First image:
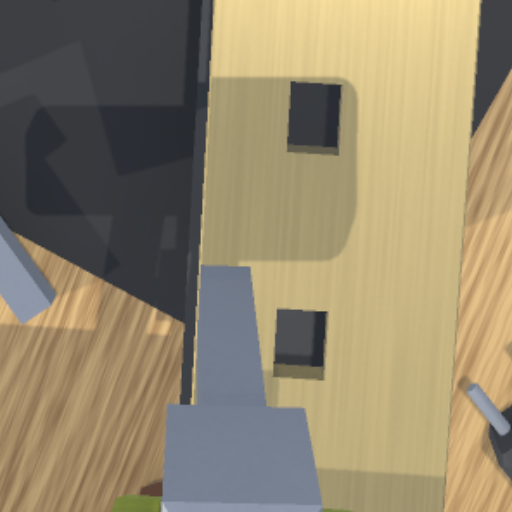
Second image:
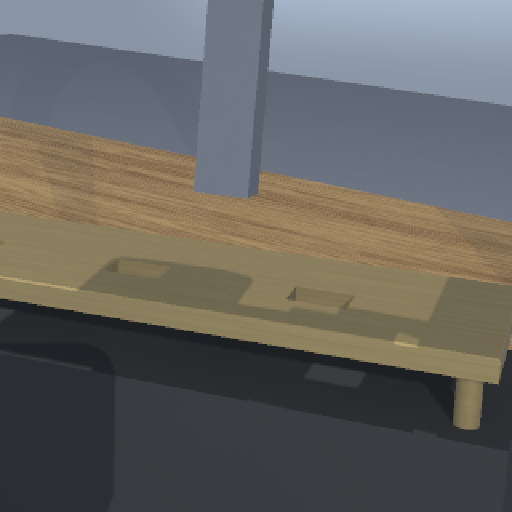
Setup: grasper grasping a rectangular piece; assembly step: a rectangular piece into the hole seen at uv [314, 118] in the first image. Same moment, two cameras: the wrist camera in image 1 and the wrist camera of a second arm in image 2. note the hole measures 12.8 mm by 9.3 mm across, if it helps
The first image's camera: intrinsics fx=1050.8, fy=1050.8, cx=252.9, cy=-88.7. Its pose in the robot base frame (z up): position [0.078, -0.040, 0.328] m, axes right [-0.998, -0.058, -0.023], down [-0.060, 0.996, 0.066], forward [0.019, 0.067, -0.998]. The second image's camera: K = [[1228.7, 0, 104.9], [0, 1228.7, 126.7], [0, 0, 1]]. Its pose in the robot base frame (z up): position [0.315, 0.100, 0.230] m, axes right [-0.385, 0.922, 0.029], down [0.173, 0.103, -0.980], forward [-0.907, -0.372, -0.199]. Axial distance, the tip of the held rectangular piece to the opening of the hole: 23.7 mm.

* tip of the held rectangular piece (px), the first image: [223, 300]
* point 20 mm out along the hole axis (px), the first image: [319, 151]
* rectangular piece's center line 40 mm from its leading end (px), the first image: [231, 450]
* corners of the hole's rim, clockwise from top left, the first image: [290, 81], [343, 84], [338, 155], [286, 152]
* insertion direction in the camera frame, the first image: [0.02, -0.07, 1.00]
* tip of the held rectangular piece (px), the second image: [225, 192]
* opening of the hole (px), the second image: [137, 268]
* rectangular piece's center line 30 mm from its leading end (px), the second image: [237, 44]
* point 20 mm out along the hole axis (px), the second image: [140, 181]
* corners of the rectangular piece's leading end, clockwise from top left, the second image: [193, 191], [205, 186], [258, 193], [247, 198]
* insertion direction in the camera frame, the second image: [-0.03, 0.98, 0.20]
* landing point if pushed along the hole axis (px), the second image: [220, 303]
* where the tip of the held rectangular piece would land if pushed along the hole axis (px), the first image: [230, 243]

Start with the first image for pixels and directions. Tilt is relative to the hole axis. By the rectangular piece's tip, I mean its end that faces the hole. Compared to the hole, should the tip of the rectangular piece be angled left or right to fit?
Right.

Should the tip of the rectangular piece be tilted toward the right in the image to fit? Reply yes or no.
yes

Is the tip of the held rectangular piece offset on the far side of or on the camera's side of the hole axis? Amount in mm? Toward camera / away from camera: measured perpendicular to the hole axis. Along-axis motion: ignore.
far side, 23 mm

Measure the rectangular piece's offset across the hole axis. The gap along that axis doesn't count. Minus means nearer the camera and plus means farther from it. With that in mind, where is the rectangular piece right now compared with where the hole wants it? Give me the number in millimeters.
+23 mm

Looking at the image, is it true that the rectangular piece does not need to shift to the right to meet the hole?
No

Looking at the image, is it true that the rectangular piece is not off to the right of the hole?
Yes

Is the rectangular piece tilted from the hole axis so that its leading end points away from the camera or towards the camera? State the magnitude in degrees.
towards, 1°

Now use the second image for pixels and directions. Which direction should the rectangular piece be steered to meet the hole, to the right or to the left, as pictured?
It should be steered to the left.
